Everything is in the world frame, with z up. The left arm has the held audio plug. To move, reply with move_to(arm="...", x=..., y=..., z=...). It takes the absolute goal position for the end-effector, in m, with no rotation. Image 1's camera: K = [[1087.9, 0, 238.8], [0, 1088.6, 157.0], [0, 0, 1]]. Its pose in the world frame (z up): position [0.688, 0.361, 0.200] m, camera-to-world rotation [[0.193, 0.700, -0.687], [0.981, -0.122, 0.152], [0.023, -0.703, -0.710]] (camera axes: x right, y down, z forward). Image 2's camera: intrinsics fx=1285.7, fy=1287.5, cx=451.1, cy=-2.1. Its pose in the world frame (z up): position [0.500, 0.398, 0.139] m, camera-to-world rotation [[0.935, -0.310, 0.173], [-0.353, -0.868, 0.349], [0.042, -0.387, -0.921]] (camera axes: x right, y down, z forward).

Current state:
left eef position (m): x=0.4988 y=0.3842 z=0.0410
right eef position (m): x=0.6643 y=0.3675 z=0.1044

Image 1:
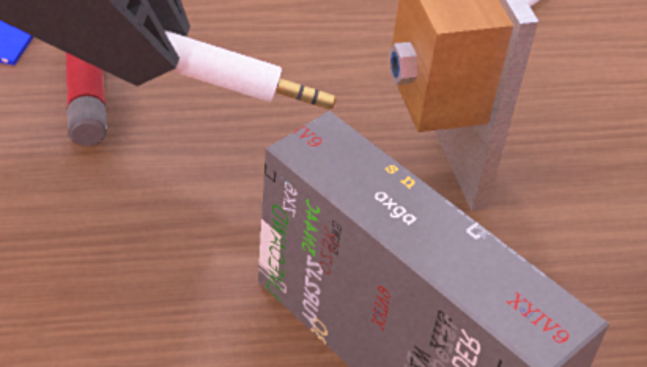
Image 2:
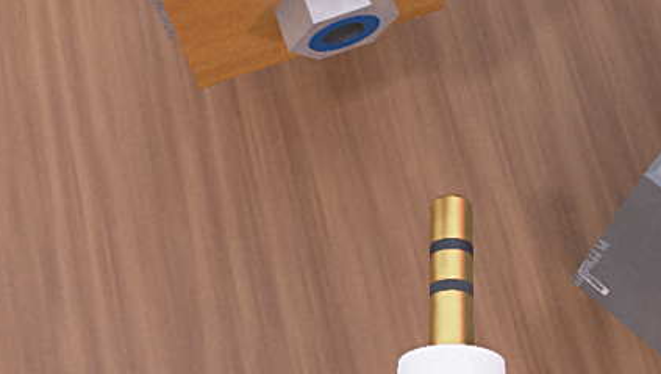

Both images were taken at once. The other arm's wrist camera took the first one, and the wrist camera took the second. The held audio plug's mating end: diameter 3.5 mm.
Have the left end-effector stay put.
move_to(arm="left", x=0.4988, y=0.3842, z=0.0410)
